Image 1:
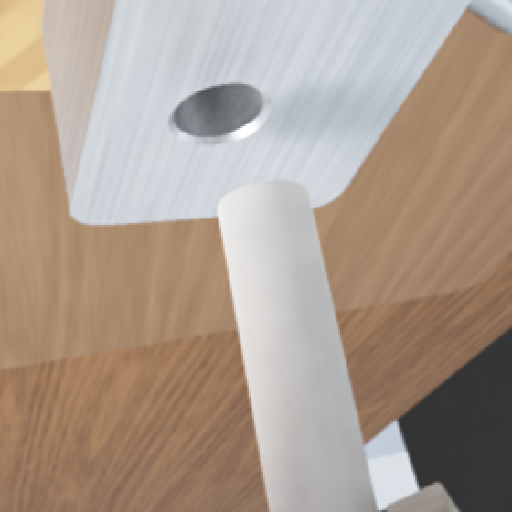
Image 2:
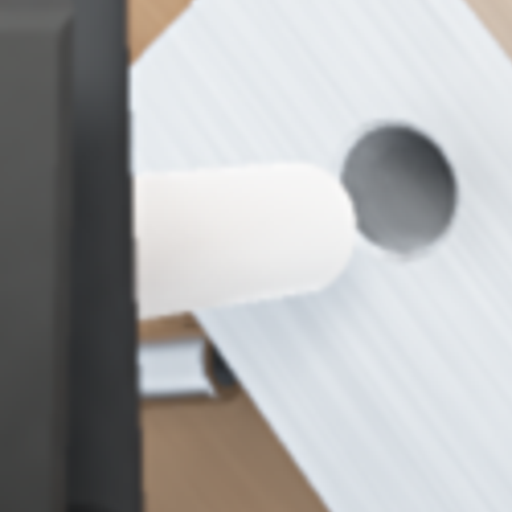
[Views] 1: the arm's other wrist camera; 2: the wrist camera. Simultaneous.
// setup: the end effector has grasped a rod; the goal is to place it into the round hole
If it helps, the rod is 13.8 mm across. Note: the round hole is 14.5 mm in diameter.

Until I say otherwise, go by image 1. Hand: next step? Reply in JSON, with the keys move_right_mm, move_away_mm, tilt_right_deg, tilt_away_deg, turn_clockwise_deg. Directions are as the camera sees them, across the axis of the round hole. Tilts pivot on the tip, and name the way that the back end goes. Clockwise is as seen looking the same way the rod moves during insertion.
{"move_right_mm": -2.9, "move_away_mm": -1.7, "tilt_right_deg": 4, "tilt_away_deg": -4, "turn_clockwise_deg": 0}
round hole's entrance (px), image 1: (220, 115)
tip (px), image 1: (263, 201)
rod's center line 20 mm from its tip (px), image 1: (288, 329)
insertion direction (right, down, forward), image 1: [-0.25, -0.85, 0.47]
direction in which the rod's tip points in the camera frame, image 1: [-0.19, -0.89, 0.41]
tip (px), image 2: (298, 227)
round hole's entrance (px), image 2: (392, 190)
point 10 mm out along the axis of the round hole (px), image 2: (347, 204)
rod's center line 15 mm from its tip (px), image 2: (217, 237)
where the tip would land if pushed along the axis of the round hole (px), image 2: (370, 205)
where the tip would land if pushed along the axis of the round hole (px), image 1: (240, 116)
